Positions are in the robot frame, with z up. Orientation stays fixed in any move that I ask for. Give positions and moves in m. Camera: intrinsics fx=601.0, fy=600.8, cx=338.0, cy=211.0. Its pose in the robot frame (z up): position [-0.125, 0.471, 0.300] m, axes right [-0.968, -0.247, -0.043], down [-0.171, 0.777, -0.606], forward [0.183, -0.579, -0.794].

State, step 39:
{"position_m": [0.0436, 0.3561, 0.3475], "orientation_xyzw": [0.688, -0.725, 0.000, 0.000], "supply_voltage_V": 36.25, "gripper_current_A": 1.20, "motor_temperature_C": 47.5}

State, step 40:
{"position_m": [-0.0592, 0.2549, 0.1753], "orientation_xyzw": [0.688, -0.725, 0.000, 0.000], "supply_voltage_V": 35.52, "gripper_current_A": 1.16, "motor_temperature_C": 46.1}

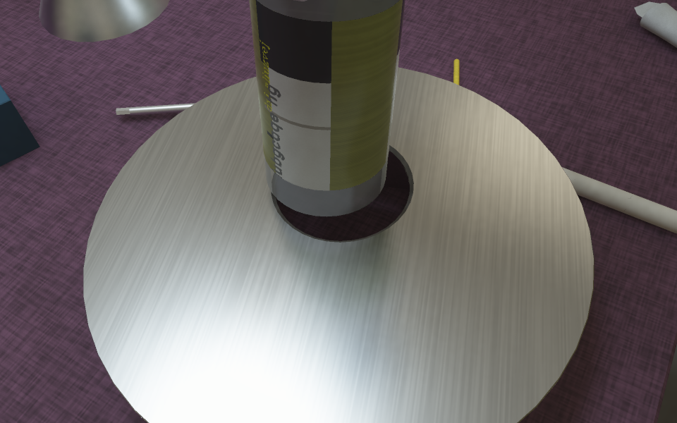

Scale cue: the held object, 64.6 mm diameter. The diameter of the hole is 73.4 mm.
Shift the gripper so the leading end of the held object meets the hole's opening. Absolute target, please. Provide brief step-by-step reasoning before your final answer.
Now at [-0.0592, 0.2549, 0.1753]
Move by [-0.0091, 0.0011, -0.0035]
x: -0.0592 - 0.0091 = -0.0683
y: 0.2549 + 0.0011 = 0.2560
z: 0.1753 - 0.0035 = 0.1718
=> [-0.0683, 0.2560, 0.1718]

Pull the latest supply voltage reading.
35.52 V

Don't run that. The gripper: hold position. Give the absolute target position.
[-0.0592, 0.2549, 0.1753]
